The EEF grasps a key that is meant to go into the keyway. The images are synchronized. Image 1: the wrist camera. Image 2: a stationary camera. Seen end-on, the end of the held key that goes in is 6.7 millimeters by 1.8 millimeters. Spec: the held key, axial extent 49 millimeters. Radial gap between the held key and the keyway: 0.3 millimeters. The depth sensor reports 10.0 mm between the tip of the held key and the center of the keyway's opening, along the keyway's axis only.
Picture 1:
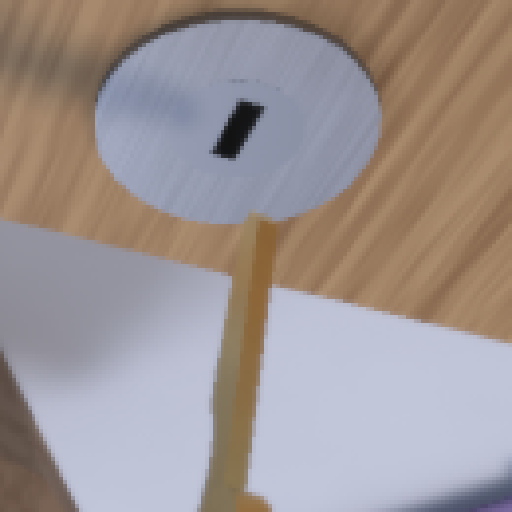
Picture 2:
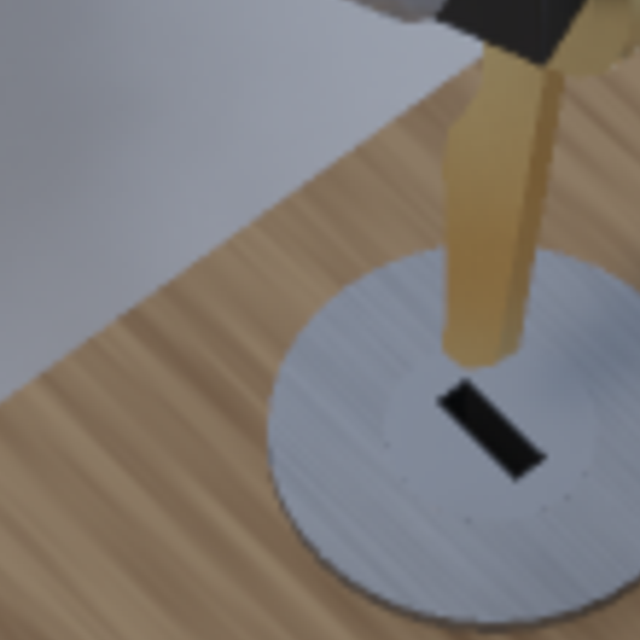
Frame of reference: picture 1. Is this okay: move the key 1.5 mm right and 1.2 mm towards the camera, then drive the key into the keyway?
Not yet. That move goes the wrong way. Tilt the key's rear end 7° right and 2° away from the camera, pivoting on its tip. Move the key 1.5 mm left and 1.2 mm towards the camera. Then guide it straight in.
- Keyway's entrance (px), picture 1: (237, 130)
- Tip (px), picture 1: (256, 220)
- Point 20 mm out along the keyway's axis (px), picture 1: (240, 301)
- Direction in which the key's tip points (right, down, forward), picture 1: [0.12, -0.80, 0.59]
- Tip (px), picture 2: (464, 352)
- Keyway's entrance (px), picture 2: (490, 430)
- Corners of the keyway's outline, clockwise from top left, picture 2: (433, 402), (465, 378), (548, 458), (516, 482)
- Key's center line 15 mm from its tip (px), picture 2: (490, 191)
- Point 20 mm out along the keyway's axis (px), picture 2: (496, 245)
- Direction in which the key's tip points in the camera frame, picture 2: [-0.10, 0.63, 0.77]
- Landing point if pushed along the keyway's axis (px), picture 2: (461, 442)
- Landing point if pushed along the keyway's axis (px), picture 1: (254, 138)
